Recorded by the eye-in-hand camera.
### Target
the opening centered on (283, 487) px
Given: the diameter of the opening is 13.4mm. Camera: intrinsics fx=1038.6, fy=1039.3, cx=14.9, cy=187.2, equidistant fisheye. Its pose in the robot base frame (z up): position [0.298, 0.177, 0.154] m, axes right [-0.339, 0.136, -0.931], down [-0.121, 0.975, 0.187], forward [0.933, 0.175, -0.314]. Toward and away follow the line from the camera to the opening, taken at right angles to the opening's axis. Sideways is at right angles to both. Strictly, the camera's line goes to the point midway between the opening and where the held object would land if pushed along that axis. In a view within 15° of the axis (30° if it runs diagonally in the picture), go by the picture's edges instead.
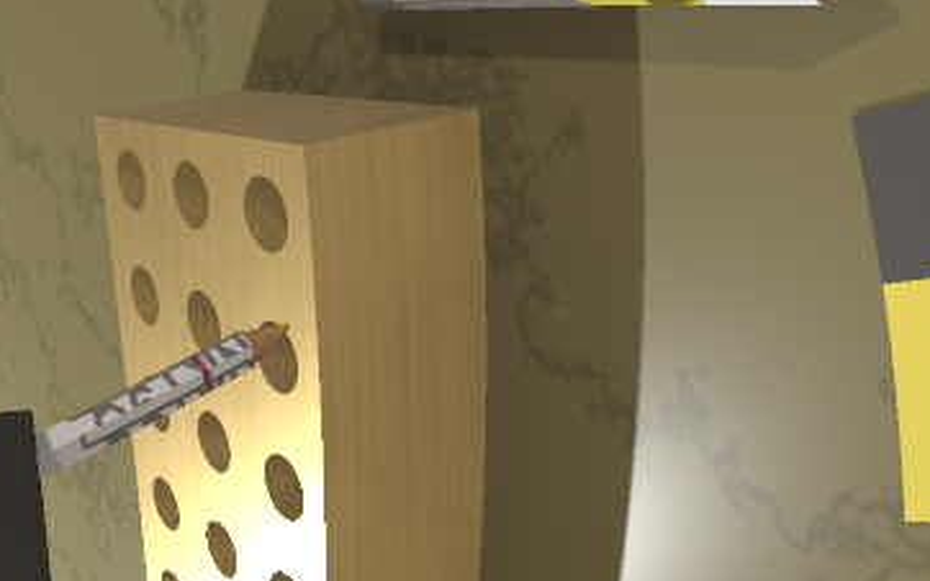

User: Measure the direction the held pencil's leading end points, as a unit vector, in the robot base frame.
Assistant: [0.04, -0.19, -0.98]
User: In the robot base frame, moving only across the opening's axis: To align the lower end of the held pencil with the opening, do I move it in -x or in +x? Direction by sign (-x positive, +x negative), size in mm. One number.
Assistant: -14
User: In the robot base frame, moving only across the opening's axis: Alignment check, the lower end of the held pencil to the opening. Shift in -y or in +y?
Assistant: +y
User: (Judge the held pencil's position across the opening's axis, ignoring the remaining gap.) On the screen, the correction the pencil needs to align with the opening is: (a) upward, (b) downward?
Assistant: (b) downward
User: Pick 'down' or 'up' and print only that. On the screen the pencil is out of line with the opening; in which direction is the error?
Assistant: up
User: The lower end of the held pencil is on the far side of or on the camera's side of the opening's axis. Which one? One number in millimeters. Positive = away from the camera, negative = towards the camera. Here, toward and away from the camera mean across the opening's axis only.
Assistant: -30
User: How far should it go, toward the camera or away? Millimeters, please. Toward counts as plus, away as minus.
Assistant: -30 mm
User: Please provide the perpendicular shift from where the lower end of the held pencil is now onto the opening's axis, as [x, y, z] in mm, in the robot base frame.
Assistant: [14.3, 36.9, 0.0]
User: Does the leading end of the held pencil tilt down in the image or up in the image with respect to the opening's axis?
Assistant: up
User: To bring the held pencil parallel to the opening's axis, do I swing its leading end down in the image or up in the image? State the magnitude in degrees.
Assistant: down, 11°
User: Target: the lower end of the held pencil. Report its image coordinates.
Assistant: (289, 325)
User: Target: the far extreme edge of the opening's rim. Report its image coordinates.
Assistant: (267, 490)
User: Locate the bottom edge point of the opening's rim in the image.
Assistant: (294, 521)
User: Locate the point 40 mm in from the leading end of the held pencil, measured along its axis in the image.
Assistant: (70, 441)
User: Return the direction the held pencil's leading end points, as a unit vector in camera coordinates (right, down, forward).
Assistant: [0.88, -0.37, 0.31]
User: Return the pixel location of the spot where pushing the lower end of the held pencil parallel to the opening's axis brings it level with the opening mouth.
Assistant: (321, 315)
